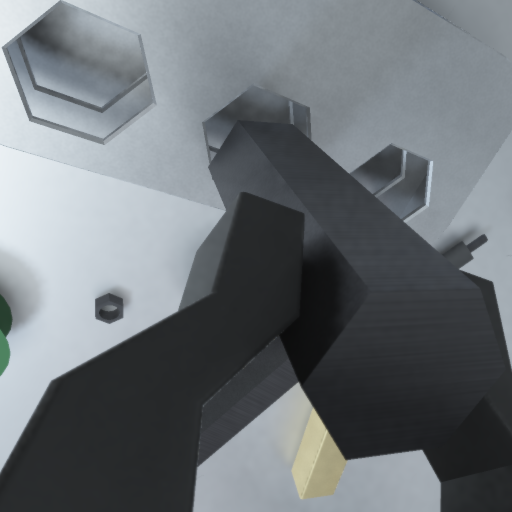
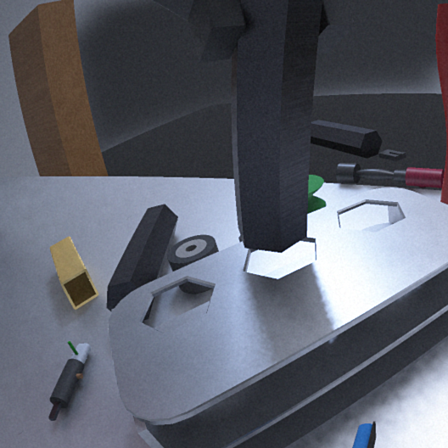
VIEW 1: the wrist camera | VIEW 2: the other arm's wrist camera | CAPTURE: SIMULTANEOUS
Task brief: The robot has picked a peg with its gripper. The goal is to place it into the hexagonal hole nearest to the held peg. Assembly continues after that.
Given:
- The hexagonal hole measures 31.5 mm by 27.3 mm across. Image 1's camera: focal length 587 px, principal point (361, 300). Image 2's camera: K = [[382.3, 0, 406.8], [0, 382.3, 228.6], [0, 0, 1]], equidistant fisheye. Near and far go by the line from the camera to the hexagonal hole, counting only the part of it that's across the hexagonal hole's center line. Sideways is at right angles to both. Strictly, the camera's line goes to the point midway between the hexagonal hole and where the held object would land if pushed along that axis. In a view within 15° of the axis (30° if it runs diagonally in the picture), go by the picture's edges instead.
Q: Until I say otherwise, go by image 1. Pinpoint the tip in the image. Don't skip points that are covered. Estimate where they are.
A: (262, 169)
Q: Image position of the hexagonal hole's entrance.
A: (260, 143)
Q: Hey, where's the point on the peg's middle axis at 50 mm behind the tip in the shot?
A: (311, 238)
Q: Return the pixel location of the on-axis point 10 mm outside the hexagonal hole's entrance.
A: (268, 160)
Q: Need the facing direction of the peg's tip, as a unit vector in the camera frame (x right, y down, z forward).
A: [-0.33, -0.45, 0.83]
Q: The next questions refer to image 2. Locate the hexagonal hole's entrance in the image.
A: (280, 254)
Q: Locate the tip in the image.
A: (271, 231)
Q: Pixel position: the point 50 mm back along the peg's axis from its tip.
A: (270, 103)
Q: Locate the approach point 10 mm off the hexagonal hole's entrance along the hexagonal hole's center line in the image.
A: (275, 231)
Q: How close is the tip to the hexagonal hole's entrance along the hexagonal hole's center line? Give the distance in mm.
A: 8.6 mm
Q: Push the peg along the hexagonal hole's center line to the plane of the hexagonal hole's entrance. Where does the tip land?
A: (276, 250)
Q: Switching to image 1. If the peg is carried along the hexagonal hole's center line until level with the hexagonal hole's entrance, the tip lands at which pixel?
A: (255, 155)
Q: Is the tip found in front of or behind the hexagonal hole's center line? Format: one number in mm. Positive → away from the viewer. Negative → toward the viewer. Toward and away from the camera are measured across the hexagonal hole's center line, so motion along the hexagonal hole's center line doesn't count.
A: 2.4
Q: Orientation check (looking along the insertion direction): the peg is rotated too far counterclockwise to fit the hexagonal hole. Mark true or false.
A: True
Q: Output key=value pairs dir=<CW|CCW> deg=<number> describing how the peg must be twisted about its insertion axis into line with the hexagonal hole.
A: dir=CW deg=18.3
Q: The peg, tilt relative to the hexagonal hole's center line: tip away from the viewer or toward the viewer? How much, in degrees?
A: Away, 11.4 degrees
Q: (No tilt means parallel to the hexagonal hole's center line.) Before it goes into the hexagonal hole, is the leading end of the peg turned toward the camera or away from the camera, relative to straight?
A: away
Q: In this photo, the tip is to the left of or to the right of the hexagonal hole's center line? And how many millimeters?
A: Left, 2.5 mm
